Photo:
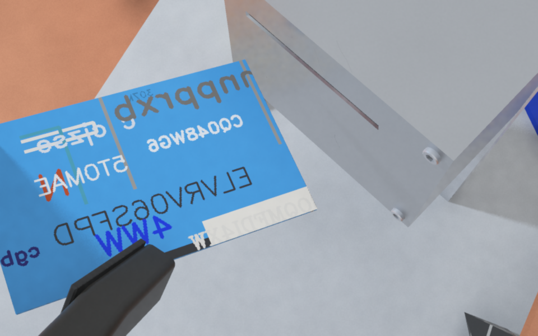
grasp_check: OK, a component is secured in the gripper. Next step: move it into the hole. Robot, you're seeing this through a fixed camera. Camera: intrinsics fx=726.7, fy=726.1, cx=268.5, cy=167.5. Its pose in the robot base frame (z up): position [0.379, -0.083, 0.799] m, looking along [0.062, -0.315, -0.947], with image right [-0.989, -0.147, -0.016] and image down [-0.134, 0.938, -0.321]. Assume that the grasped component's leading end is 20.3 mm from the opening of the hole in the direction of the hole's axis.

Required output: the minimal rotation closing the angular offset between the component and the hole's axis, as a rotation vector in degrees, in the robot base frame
[-11, 8, 22]
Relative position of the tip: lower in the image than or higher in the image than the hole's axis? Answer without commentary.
Lower
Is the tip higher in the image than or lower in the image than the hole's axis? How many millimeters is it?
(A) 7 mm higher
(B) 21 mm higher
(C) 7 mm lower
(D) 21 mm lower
C
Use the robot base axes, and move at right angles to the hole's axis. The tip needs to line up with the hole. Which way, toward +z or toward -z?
+z
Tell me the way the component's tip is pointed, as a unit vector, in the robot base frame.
[-0.83, -0.51, -0.23]
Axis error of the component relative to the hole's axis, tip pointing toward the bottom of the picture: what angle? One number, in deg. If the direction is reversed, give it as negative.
25
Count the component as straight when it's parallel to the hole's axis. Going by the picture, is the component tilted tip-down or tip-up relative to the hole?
tip-down
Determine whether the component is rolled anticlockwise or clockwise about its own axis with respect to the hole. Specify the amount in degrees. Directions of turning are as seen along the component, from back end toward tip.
0 deg
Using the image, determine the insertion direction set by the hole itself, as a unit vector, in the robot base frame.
[-0.59, -0.81, 0.00]
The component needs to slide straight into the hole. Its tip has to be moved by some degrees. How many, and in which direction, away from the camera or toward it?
7 degrees, toward the camera.
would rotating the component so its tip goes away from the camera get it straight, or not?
no
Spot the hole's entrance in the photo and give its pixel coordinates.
(310, 69)
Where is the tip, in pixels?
(279, 131)
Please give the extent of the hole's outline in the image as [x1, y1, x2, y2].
[248, 14, 375, 126]
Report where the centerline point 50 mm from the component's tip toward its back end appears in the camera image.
(119, 180)
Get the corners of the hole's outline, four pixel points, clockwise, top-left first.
(248, 14), (375, 124), (375, 126), (249, 17)
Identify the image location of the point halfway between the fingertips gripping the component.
(55, 209)
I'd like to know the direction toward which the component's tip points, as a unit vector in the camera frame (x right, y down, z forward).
[0.90, -0.29, 0.33]
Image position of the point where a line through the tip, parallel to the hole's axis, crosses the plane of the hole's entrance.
(325, 87)
